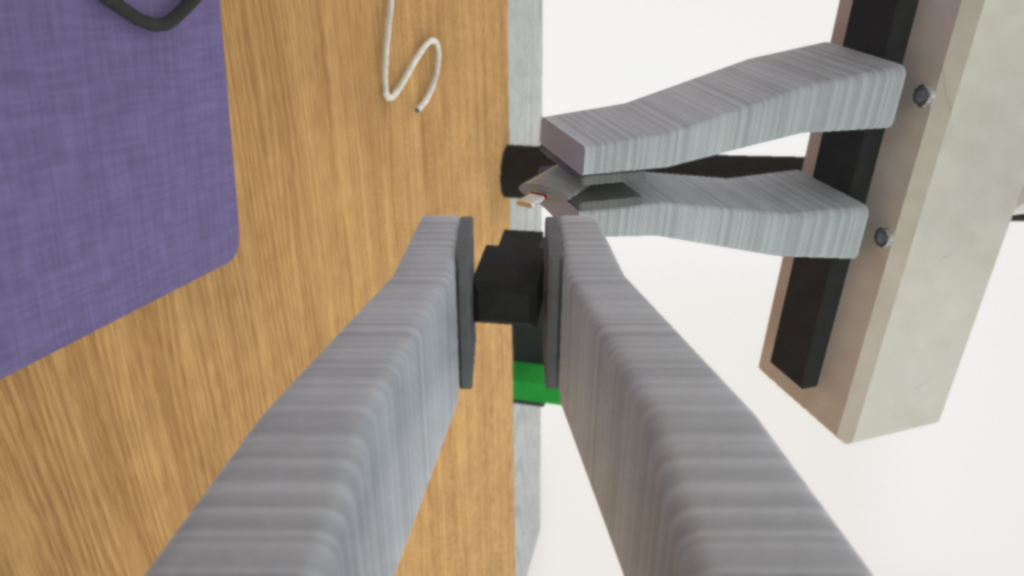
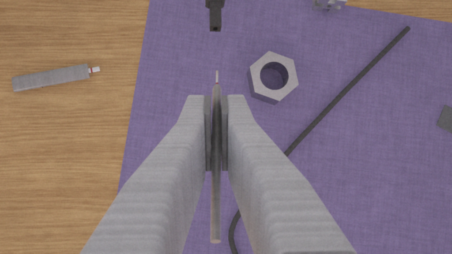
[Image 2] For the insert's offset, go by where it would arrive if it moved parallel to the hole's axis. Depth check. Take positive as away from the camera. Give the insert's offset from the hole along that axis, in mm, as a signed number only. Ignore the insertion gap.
+2
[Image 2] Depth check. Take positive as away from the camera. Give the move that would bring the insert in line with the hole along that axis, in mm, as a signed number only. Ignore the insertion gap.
-2
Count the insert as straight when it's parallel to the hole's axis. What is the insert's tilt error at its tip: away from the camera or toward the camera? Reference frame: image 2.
The tip is off by 22° away from the camera.
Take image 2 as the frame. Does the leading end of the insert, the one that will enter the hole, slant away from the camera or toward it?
away
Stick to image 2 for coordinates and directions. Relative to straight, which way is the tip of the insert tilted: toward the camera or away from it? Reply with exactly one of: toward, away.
away
